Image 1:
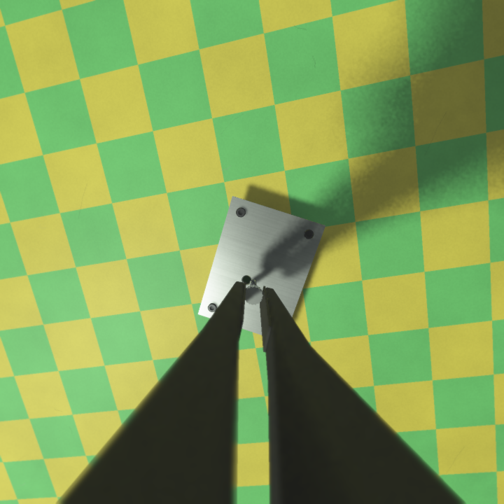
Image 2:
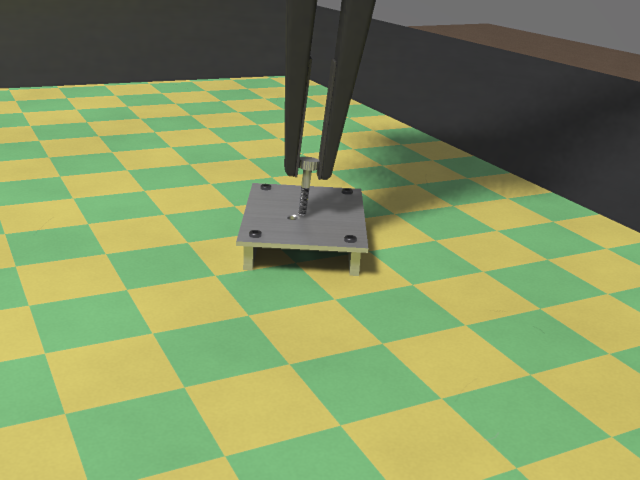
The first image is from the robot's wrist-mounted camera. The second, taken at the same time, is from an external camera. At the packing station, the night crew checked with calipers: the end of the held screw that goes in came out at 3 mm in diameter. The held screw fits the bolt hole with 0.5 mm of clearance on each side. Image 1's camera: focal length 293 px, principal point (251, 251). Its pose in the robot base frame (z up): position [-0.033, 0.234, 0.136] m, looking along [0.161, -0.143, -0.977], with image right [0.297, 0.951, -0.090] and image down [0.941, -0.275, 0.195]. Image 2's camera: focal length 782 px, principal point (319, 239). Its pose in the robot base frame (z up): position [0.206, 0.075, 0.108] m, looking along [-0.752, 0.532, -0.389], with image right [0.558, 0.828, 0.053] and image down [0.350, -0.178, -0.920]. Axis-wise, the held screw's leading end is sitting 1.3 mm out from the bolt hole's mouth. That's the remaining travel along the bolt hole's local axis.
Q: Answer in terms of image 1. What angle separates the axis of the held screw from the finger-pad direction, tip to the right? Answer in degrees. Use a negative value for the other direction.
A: 0

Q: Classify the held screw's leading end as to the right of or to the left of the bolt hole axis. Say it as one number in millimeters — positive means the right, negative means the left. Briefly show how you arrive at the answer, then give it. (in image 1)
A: Tip at (253, 282), bolt hole at (246, 280)
Gap along the axis ≈ 1.3 mm
Pushed straight in, it lands at (253, 281)
Its miss has a component of 6.8 px to the right
Scale that way ≈ 2.24 px/mm
Offset = 6.8 / 2.24 = 3.0 mm
Answer: +3.0

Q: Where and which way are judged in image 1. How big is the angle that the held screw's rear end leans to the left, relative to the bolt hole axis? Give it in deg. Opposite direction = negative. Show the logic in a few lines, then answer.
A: Tip at (253, 282)
10 mm back along its center line: (253, 288)
If it were straight, that would be at (251, 289)
The difference has a component of 1.9 px to the right
At about 2.45 px/mm, that's 1.9 / 2.45 = 0.8 mm
Its rear end leans asin(0.8 / 10) = 5° that way, so its tip points to the left
Answer: -5
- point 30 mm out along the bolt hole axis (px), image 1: (237, 305)
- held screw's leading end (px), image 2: (301, 213)
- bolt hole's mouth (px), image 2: (292, 217)
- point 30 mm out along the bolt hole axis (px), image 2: (296, 131)
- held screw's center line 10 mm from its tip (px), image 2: (305, 185)
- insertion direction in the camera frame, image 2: [-0.05, 0.92, 0.39]
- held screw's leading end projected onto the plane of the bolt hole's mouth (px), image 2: (301, 217)

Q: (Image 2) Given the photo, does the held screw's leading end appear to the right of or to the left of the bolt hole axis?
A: right

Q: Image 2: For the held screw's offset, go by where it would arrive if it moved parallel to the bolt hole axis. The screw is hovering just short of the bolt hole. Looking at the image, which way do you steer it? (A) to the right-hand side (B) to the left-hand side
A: B
